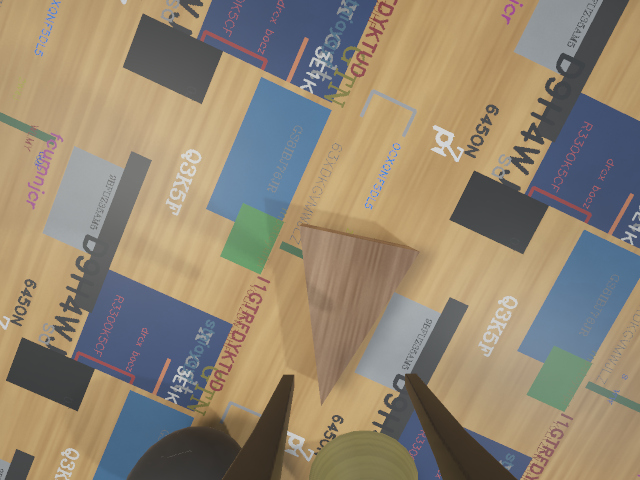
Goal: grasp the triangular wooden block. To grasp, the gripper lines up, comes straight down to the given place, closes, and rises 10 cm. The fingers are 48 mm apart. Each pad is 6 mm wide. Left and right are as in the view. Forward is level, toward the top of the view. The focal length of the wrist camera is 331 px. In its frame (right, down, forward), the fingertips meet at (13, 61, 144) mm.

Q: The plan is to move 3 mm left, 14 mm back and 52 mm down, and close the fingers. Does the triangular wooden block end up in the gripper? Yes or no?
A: Yes
